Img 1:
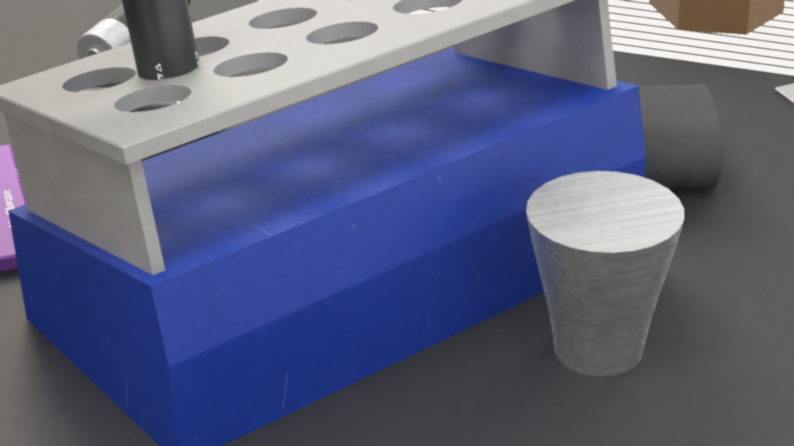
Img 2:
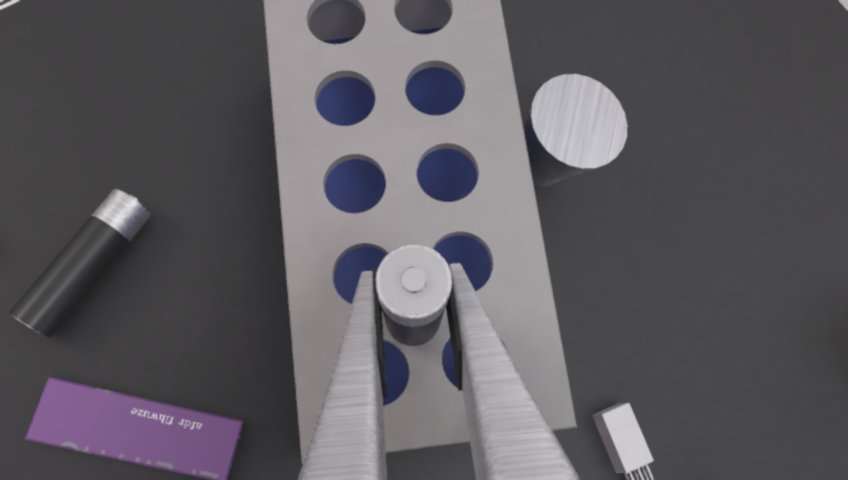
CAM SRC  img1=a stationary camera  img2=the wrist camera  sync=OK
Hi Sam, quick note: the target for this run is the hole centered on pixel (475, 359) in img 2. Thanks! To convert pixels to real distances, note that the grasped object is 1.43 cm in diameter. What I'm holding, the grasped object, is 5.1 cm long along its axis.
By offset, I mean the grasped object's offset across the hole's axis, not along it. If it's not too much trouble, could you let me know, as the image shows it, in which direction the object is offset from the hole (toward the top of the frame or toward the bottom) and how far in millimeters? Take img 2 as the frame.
Toward the top of the frame, 10.5 mm
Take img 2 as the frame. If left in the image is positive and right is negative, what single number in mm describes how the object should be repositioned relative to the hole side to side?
-15.8 mm
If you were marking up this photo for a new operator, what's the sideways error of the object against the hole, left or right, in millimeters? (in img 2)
Left, 15.8 mm
